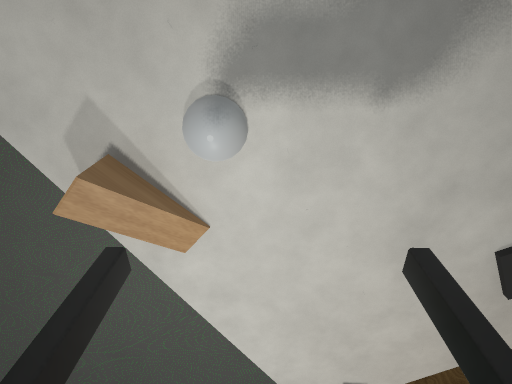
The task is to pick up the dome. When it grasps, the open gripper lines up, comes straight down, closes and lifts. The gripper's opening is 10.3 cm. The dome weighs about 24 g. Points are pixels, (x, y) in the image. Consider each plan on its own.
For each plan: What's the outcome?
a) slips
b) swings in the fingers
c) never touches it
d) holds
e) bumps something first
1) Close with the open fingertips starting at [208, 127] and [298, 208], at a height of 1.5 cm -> e
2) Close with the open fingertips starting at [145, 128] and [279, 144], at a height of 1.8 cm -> a
